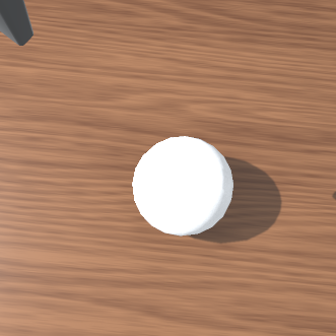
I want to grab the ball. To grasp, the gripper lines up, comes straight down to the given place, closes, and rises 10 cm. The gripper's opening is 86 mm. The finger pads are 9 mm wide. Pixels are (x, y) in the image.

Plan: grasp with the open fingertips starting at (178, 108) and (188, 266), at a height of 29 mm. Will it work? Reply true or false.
true
